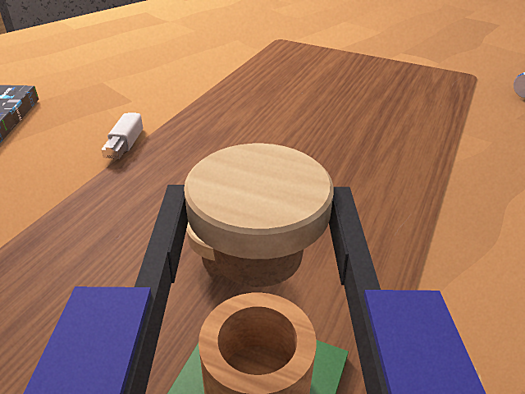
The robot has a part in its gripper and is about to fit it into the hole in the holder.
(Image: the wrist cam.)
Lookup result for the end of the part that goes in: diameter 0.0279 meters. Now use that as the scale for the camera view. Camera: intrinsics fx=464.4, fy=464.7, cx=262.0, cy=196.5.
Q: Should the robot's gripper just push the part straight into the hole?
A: Yes. It's lined up and straight, so push it straight in.
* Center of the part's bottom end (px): (258, 253)
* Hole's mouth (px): (257, 338)
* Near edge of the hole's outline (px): (257, 375)
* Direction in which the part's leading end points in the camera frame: [-0.01, 0.78, 0.62]
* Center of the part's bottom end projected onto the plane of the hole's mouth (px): (257, 338)
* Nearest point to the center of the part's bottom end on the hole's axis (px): (258, 253)
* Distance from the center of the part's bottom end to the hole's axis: 0 mm
